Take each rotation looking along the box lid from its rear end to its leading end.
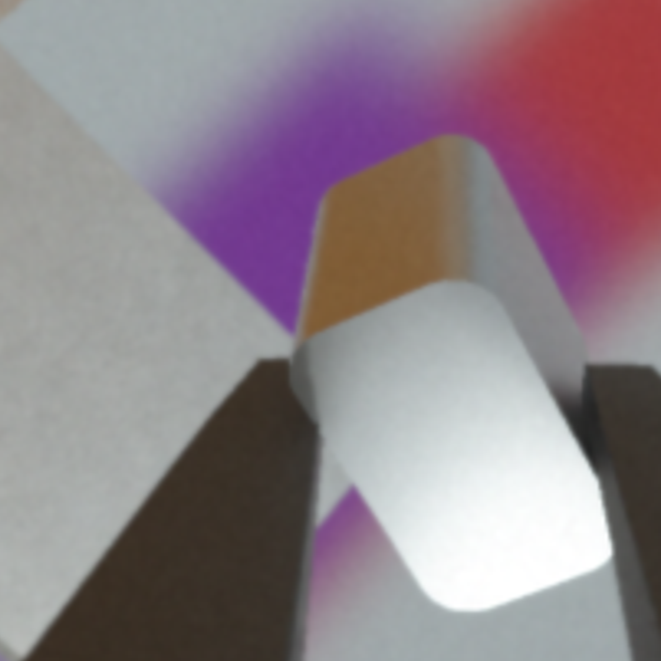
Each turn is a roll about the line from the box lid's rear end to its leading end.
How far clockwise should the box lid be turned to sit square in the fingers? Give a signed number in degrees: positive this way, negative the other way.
28
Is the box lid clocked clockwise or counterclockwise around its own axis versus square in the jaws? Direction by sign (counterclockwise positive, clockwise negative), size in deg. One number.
28
